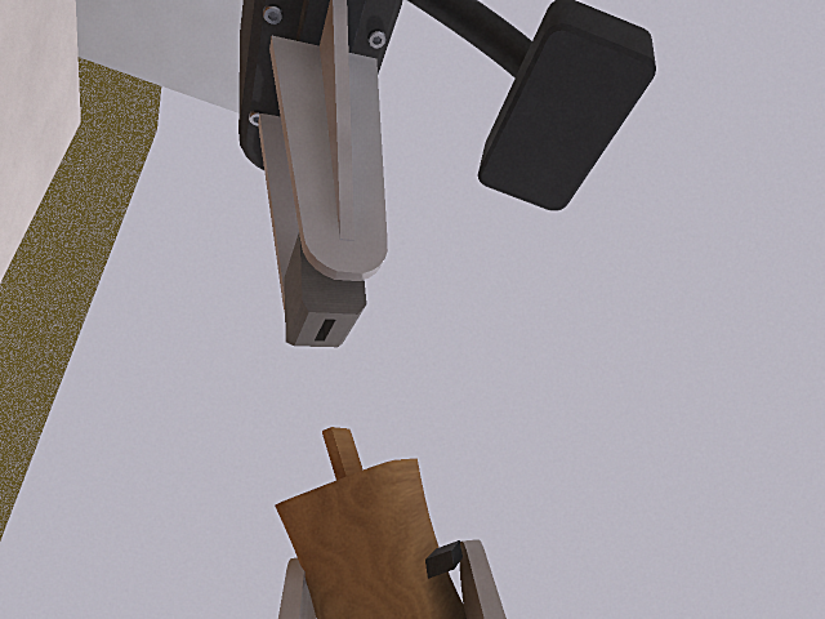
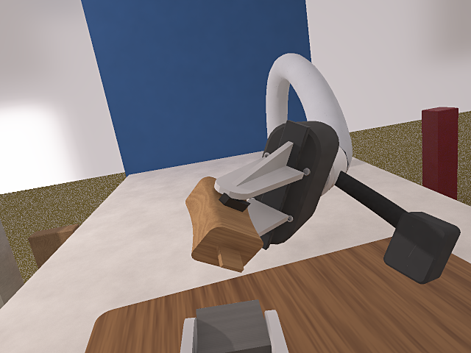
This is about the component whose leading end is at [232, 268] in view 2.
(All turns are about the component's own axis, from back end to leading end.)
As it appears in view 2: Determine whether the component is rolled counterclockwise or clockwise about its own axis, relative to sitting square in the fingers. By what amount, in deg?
clockwise, 16 deg
